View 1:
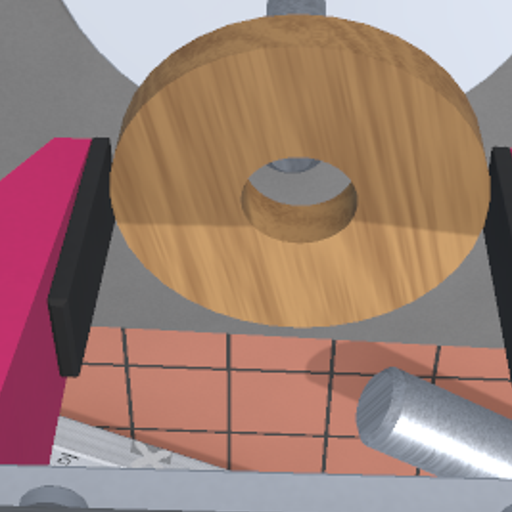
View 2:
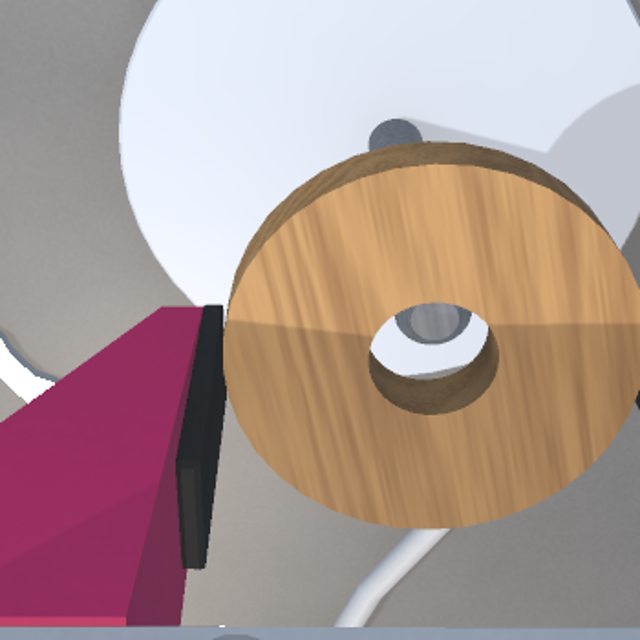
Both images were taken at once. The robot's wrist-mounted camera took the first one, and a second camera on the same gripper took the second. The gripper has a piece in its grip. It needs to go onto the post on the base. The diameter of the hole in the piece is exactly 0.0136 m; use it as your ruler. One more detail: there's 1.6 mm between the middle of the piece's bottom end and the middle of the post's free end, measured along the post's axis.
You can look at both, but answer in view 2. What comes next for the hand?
It's lined up and straight, so push it straight on.
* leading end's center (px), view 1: x=300, y=164
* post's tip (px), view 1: x=291, y=155
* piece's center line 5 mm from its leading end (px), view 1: x=299, y=192
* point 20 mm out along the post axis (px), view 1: x=287, y=275
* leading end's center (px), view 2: x=426, y=326
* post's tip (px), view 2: x=434, y=319
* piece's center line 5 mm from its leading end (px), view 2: x=431, y=351
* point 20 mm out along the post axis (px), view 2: x=460, y=433
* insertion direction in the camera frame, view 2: [0.01, -0.35, 0.94]
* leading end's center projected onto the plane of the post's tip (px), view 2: x=425, y=319
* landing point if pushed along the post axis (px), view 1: x=300, y=155
